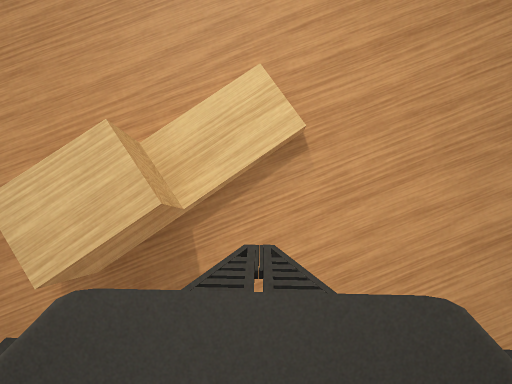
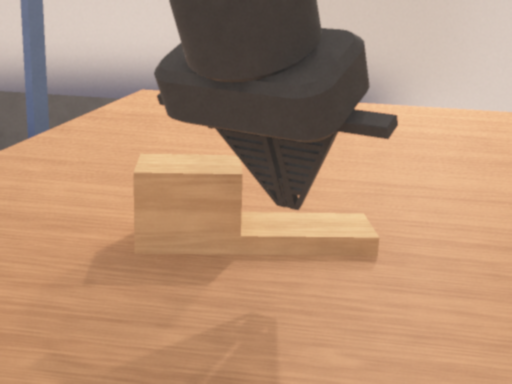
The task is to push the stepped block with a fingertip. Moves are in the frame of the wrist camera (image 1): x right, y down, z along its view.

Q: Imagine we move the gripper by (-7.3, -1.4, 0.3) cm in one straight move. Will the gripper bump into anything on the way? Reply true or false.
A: true

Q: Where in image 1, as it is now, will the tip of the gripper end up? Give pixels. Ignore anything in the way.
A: (85, 213)
